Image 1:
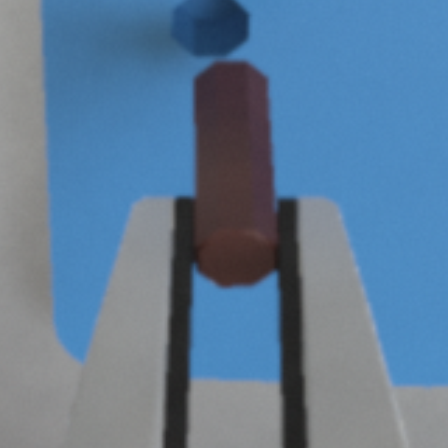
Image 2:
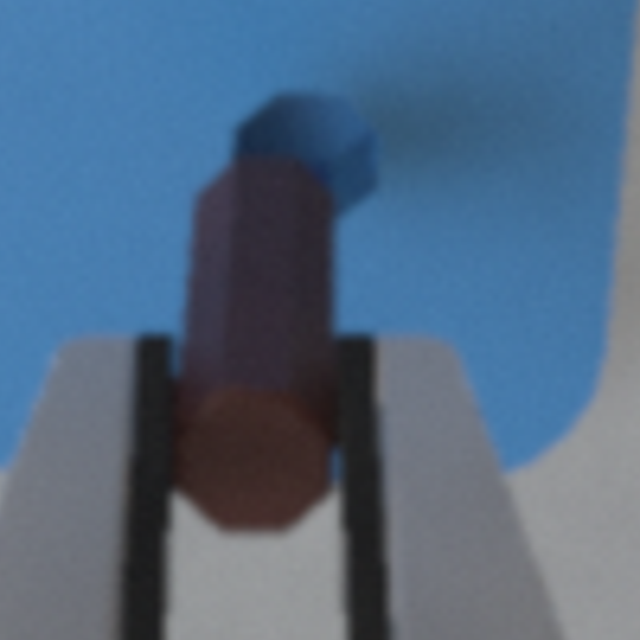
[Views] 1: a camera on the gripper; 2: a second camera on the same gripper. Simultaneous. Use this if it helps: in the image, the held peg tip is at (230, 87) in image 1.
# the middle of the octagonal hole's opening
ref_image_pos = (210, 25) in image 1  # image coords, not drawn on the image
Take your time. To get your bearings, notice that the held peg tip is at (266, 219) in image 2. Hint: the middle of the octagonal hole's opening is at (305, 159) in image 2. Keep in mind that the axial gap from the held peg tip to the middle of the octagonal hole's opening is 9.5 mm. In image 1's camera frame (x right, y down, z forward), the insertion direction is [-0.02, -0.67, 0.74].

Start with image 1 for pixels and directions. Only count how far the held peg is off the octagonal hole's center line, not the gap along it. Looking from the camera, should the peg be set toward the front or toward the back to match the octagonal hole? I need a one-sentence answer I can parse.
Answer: It should be set toward the front.
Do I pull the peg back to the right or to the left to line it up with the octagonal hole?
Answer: left
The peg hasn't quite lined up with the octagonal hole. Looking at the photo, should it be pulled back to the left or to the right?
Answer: It should be pulled back to the left.
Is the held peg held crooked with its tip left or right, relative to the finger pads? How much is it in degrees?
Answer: left, 2 deg
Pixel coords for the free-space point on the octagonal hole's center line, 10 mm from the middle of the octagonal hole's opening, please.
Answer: (209, 78)
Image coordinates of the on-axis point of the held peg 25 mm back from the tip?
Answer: (236, 251)
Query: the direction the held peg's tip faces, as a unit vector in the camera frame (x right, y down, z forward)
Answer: [-0.04, -0.71, 0.70]
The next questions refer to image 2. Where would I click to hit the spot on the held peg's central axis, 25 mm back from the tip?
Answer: (254, 451)
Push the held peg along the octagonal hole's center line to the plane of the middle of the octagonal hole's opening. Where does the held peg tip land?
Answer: (265, 137)
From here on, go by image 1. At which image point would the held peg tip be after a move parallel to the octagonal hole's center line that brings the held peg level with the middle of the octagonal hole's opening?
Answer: (231, 36)
